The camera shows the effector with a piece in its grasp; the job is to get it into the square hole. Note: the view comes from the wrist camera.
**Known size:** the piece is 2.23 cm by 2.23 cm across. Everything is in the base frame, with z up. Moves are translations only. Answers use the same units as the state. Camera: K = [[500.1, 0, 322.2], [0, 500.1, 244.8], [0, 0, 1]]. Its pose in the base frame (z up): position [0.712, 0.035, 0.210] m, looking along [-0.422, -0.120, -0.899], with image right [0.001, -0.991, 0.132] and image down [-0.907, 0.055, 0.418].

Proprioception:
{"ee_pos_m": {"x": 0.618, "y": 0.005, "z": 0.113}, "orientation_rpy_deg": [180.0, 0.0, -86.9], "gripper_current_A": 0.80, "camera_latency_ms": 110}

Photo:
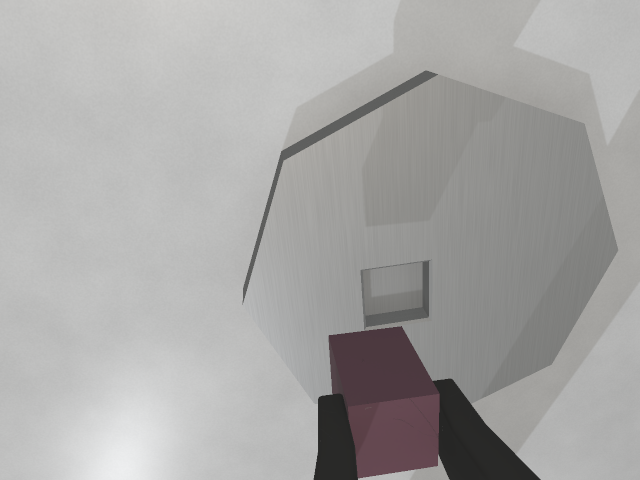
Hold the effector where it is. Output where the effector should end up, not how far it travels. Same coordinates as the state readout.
{"x": 0.618, "y": 0.005, "z": 0.113}
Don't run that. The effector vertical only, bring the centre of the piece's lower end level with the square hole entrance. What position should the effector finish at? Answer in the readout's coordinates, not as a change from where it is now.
{"x": 0.618, "y": 0.005, "z": 0.078}
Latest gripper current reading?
0.80 A
